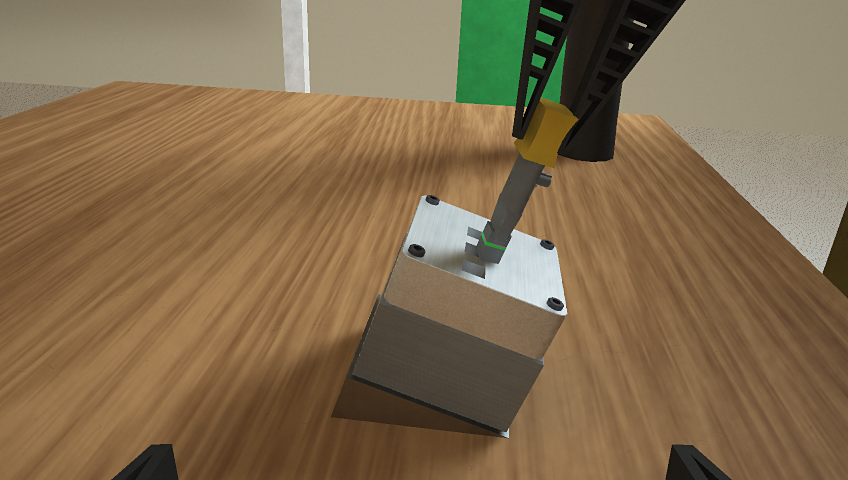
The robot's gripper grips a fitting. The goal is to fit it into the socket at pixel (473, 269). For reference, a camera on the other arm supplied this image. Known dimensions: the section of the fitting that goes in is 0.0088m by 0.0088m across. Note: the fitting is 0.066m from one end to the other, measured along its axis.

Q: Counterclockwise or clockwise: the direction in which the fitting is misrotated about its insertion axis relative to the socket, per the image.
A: counterclockwise

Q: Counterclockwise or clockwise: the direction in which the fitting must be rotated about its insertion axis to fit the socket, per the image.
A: clockwise

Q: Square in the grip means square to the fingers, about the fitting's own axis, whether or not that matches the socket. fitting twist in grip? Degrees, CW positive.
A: -13.5°

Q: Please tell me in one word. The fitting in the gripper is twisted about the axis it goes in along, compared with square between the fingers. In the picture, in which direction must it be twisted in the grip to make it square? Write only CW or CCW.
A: CW

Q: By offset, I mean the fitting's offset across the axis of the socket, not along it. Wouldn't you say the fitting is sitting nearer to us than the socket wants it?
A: No

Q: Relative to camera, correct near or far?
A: Near

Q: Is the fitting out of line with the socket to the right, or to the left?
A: right

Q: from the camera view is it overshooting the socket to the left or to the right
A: to the right
